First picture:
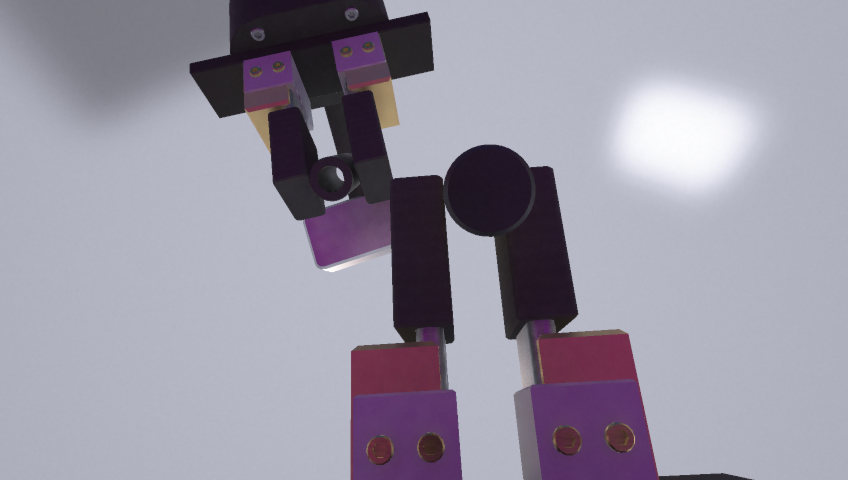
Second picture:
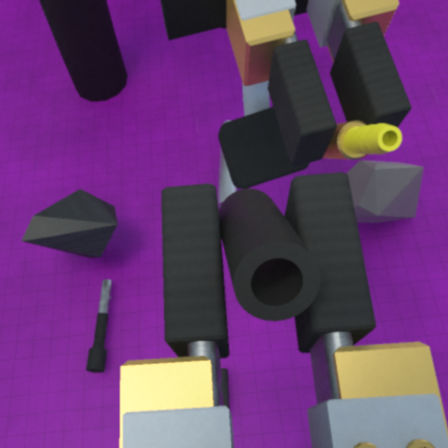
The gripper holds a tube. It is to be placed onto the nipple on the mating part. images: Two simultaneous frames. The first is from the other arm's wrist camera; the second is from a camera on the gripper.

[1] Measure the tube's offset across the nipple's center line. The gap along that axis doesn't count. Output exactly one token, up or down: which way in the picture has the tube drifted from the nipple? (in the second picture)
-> down
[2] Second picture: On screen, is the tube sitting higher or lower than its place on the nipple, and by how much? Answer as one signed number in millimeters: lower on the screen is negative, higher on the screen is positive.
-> -23.9 mm
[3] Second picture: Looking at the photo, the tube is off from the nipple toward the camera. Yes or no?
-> Yes
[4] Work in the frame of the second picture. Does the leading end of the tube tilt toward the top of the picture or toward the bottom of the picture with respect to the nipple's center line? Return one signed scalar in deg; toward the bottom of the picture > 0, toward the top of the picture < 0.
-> -9
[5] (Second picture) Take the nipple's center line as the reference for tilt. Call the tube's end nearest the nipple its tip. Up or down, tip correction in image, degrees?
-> Down 9°
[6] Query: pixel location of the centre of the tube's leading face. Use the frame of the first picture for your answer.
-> [330, 179]
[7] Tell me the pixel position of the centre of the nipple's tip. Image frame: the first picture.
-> [463, 197]
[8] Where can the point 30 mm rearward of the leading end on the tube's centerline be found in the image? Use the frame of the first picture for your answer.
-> [344, 172]
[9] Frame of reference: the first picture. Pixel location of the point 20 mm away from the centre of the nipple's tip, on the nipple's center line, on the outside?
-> [460, 197]
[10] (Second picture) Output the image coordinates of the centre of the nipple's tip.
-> [389, 138]
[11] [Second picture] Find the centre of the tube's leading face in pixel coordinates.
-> [247, 217]
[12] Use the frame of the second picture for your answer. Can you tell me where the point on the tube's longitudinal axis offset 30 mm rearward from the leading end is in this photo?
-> [270, 268]
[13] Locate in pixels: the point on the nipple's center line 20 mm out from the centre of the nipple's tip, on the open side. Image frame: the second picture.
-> [432, 136]
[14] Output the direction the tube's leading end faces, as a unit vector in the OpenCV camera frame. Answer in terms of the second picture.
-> [-0.04, -0.34, 0.94]
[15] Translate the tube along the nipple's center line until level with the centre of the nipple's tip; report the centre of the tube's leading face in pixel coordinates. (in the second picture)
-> [241, 211]
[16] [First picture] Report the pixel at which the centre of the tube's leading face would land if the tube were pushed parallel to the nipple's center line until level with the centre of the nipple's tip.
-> [321, 177]
